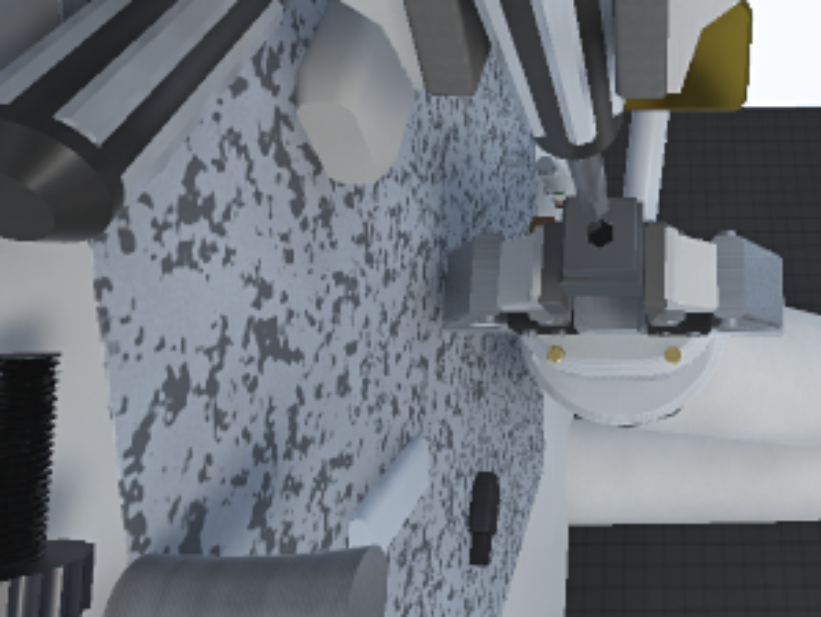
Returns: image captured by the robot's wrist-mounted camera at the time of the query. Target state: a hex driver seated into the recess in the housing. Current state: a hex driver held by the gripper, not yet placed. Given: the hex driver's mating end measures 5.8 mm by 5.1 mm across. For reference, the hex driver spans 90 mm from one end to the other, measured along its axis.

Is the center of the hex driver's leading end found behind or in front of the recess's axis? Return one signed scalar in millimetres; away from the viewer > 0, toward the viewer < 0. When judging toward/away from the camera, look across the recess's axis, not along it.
2.5
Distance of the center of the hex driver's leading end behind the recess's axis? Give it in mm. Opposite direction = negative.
2.5
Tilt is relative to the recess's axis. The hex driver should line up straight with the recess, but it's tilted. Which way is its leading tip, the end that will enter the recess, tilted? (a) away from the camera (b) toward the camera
b
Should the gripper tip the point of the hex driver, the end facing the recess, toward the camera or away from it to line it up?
Away from it
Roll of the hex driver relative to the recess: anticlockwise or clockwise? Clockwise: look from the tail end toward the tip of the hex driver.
anticlockwise
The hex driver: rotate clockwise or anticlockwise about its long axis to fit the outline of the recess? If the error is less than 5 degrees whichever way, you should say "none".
clockwise
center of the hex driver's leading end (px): (595, 205)
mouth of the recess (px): (599, 232)
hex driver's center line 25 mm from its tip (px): (584, 158)
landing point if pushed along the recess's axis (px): (599, 221)
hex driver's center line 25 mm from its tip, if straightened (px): (585, 163)
